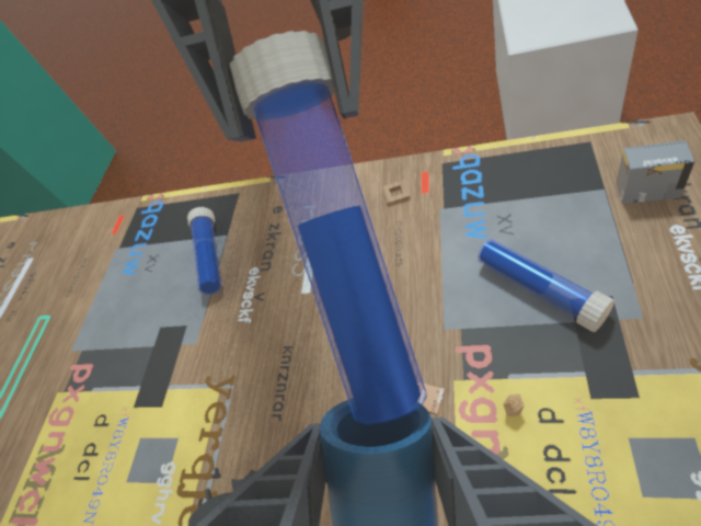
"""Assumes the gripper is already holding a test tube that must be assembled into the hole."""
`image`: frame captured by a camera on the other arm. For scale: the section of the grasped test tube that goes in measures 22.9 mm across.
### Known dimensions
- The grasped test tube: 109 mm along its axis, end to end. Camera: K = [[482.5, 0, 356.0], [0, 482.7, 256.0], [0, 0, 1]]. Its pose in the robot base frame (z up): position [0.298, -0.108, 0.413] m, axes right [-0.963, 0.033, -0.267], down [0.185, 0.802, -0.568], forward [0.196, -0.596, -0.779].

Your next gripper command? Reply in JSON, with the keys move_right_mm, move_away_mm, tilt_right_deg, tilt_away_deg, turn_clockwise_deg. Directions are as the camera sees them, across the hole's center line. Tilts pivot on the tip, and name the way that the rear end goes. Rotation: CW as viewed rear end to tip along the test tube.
{"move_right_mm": -5.2, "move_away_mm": 0.2, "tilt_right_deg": 12, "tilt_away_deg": -10, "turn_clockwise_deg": 0}
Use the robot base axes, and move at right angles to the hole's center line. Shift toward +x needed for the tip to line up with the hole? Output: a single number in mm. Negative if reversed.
5.1
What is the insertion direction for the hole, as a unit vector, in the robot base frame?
[0.12, 0.67, -0.73]
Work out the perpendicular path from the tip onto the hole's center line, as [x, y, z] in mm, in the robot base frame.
[5.1, 0.0, 0.9]
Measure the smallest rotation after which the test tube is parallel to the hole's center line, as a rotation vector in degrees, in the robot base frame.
[-7, -10, -10]
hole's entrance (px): (375, 420)
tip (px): (391, 408)
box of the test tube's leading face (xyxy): [358, 393, 424, 424]
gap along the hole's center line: 3.5 mm
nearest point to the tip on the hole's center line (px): (374, 409)
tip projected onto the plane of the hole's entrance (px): (392, 419)
